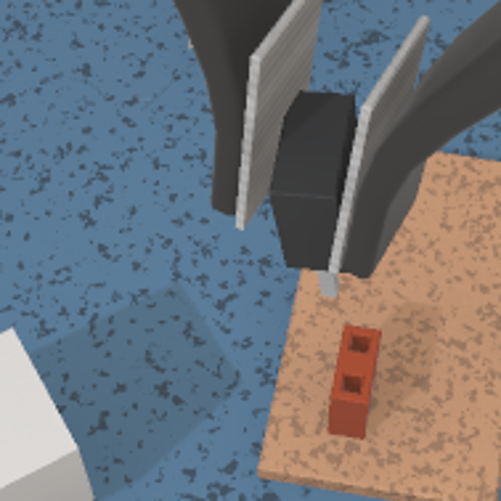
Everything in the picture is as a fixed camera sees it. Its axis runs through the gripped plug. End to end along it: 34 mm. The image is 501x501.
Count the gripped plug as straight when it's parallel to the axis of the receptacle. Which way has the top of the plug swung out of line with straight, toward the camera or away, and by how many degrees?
Toward the camera, 3°
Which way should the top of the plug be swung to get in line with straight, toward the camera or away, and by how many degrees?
Away from the camera, 3°
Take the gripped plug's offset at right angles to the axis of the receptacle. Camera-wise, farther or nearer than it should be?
Farther
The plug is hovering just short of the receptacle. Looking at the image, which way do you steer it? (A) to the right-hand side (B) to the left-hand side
A
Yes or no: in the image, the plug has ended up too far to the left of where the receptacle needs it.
Yes
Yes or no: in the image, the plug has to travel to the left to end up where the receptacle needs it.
No
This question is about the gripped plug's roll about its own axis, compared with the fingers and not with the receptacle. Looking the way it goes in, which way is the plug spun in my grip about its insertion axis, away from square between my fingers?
Counterclockwise
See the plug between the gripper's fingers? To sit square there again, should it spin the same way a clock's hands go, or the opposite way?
It should spin the same way as a clock's hands, by 18°.
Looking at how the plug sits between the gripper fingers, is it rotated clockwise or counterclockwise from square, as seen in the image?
Counterclockwise
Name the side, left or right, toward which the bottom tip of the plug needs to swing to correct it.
left
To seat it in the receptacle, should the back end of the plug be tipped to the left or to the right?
right
